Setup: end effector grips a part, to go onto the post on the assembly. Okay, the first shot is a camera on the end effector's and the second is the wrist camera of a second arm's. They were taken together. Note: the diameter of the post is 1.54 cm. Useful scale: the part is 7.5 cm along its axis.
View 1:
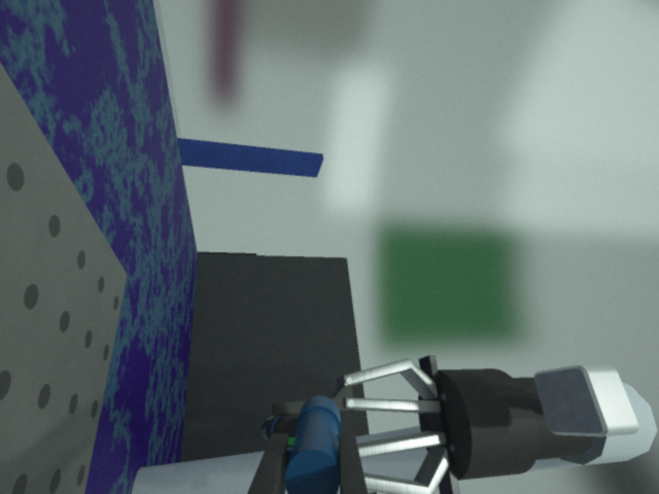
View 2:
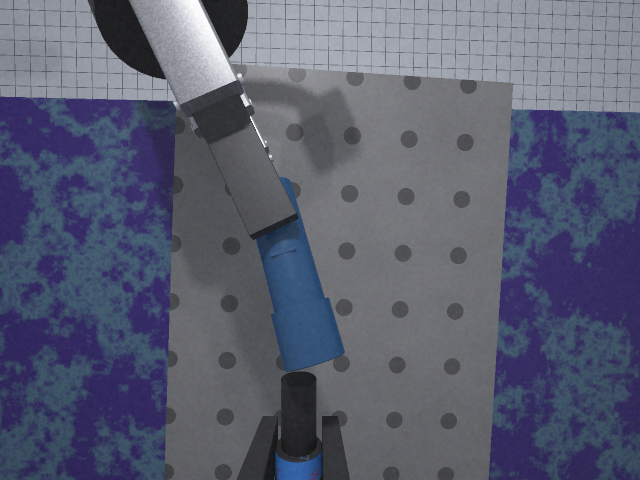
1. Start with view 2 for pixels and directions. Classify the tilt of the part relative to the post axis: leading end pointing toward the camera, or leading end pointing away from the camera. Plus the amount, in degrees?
Toward, 16°
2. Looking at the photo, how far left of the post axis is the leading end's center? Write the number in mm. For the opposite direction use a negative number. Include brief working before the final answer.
Leading end at (315, 361), post at (298, 378)
Gap along the axis ≈ 12.7 mm
Pushed straight on, it lands at (315, 393)
Its miss has a component of 16.6 px right
Scale that way ≈ 2.44 px/mm
Offset = 16.6 / 2.44 = 6.8 mm
Answer: -6.8
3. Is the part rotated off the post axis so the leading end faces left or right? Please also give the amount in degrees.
Right, 16°
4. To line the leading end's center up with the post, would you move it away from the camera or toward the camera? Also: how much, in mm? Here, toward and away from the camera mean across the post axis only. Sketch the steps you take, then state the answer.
Leading end at (315, 361), post at (298, 378)
Gap along the axis ≈ 12.7 mm
Pushed straight on, it lands at (315, 393)
Its miss has a component of 15.4 px toward the camera
Scale that way ≈ 1.14 px/mm
Offset = 15.4 / 1.14 = 13.5 mm
Answer: Away, 13.5 mm
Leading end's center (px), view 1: (319, 417)
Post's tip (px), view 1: (294, 432)
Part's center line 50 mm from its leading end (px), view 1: (315, 451)
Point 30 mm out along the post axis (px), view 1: (303, 433)
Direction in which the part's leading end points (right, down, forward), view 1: [0.01, 0.18, 0.98]
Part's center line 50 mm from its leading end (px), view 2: (282, 242)
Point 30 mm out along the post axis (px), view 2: (298, 309)
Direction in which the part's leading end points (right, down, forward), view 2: [0.28, 0.93, -0.24]
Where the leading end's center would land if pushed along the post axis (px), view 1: (315, 417)
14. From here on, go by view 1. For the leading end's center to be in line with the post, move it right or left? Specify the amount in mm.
Left, 12.9 mm
